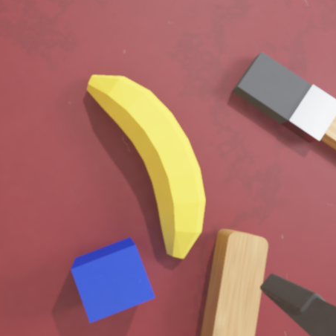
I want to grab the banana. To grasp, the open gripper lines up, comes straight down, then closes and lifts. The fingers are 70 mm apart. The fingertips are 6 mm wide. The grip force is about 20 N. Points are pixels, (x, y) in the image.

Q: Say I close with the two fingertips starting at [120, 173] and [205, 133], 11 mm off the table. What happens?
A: It's held firmly, and lifts cleanly.
